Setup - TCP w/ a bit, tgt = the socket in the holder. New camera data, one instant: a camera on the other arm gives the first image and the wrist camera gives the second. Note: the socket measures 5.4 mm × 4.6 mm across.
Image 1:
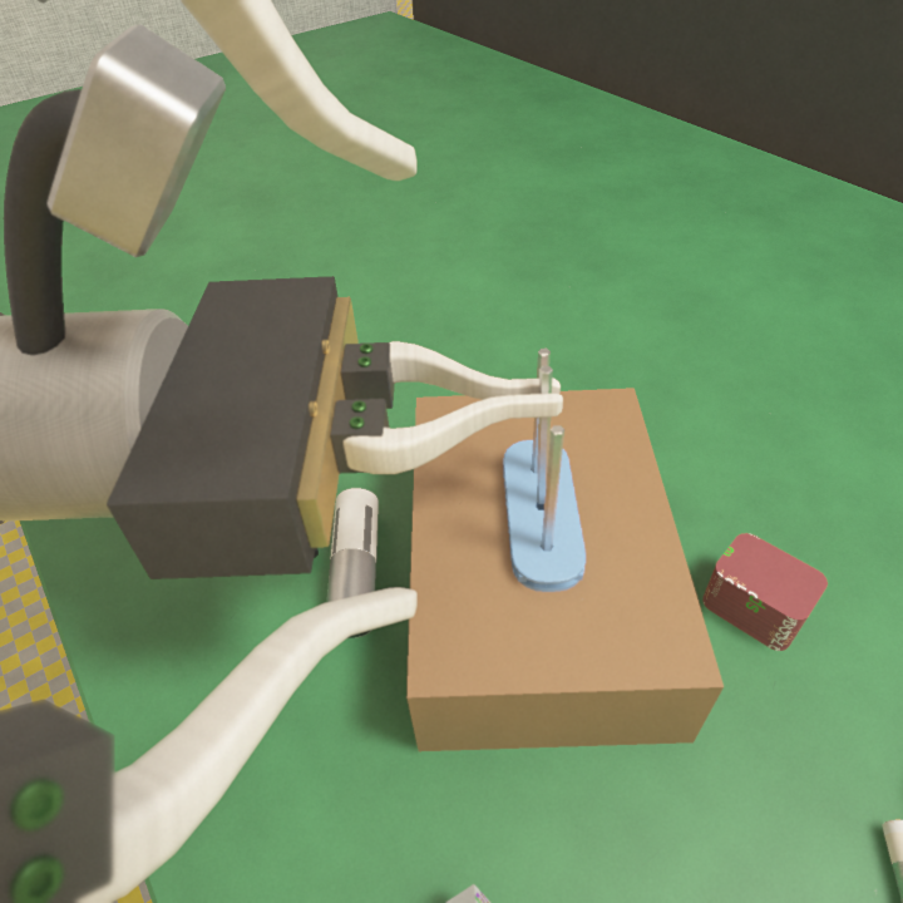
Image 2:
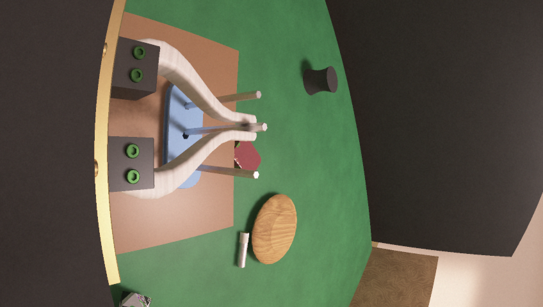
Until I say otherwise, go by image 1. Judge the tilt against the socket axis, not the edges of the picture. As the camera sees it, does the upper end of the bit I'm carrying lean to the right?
No

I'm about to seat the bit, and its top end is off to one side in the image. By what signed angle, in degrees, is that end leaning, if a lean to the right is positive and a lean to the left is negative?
-2°

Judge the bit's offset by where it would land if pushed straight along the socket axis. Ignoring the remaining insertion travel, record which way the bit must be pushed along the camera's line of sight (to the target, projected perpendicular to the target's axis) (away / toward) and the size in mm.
Toward, 2.5 mm

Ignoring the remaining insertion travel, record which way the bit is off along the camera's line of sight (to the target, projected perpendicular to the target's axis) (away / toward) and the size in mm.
Away, 2.5 mm
